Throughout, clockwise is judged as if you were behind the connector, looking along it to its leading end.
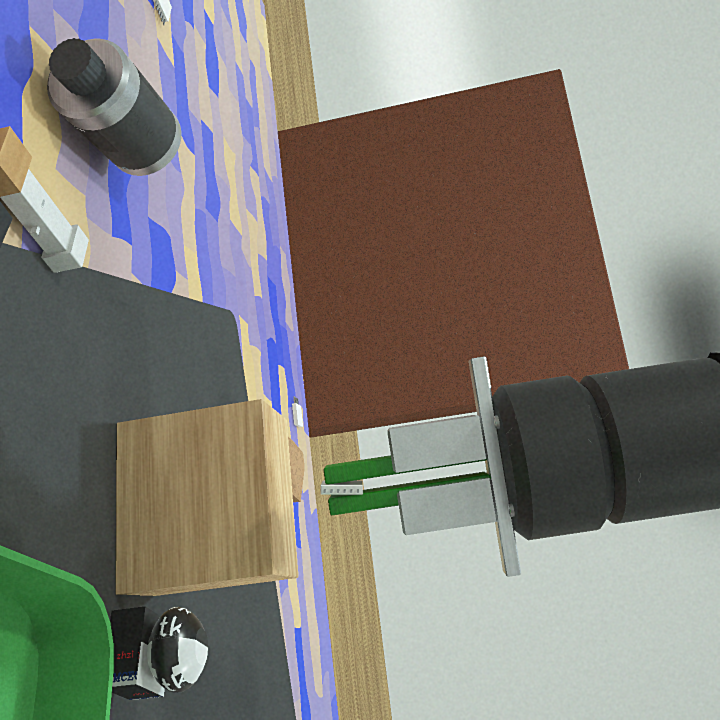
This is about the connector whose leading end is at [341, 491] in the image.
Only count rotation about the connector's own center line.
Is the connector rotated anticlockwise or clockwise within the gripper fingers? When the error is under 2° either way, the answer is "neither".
Anticlockwise
